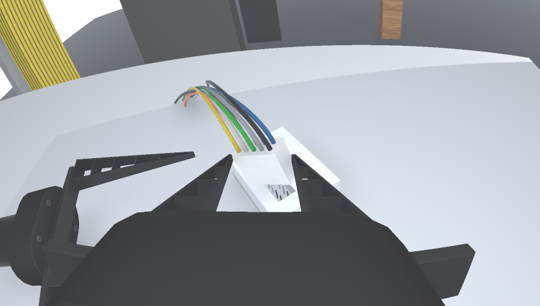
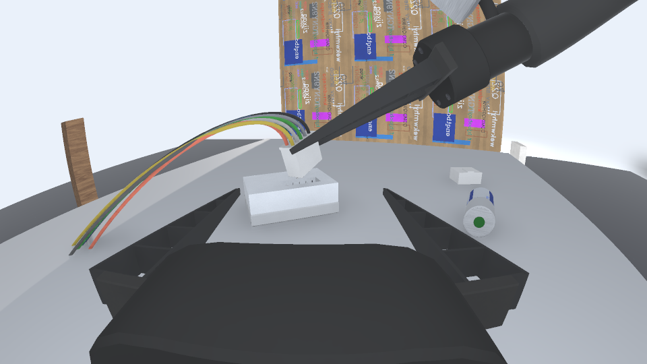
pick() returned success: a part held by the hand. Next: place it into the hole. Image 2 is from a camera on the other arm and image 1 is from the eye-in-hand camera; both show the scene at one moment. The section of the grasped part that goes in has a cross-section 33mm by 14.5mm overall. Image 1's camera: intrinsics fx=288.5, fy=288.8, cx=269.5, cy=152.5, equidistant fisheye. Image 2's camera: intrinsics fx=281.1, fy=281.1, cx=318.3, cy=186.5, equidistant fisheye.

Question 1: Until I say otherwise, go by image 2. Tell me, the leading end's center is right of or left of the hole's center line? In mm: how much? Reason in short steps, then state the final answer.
Leading end at [305, 167], hole at [300, 181]
Gap along the axis ≈ 12.3 mm
Pushed straight in, it lands at [306, 181]
Its miss has a component of 6.2 px right
Scale that way ≈ 1.13 px/mm
Offset = 6.2 / 1.13 = 5.5 mm
Final answer: 5.5 mm right
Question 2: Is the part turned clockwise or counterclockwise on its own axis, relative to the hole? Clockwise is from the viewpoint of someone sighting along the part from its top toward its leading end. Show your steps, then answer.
Across its leading end, its midline runs from [299, 167] to [312, 168]
Matched to the hole, that would run from [303, 164] to [308, 170]
So it's rolled about 38° counterclockwise
Final answer: counterclockwise
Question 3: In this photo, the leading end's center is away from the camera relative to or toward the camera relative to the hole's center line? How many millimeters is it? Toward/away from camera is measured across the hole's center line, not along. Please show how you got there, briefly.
Image 2: leading end at [305, 167], hole at [300, 181]
Image 1: leading end at [273, 177], hole at [274, 181]
Let g be the gap along the axis, d the offset away from image 2's camera, and s the offset to the right in image 2
s ≈ 5.5 mm
In image 2 it looks 11.5 mm out along the axis: 0.96 g + 0.29 d = 11.5
In image 1 it looks -0.3 mm across the axis (right is positive): 0.99 d + 0.1 s = -0.3
Solving: g = 12.2 mm, d = -0.9 mm
Final answer: 0.9 mm toward
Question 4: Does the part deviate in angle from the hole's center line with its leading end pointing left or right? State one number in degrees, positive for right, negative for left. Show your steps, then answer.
Leading end at [305, 167]
20 mm back along its center line: [300, 147]
If it were straight, that would be at [305, 145]
The difference has a component of 4.7 px left
At about 1.18 px/mm, that's 4.7 / 1.18 = 4.0 mm
Its top leans asin(4.0 / 20) = 12° that way, so its leading end points right
Final answer: 12
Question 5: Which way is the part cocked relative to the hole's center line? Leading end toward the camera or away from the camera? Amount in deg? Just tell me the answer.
12° away
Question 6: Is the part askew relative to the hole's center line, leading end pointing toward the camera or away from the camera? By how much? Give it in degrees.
12° away
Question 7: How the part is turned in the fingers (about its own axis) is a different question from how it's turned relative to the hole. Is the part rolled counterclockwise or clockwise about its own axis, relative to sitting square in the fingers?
clockwise
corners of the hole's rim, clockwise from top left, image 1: [254, 173], [271, 163], [295, 191], [278, 202]
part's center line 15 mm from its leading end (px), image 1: [264, 161]
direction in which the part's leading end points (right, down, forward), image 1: [0.40, 0.73, 0.56]
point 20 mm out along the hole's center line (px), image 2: [299, 159]
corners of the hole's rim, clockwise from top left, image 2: [280, 181], [315, 176], [320, 181], [283, 186]
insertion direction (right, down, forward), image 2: [0.03, 0.95, 0.32]
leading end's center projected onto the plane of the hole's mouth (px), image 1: [275, 187]
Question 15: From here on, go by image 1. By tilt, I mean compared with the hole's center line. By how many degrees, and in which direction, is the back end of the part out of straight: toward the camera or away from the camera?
10°, away from the camera
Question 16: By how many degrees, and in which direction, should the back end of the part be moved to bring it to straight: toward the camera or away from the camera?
10°, toward the camera
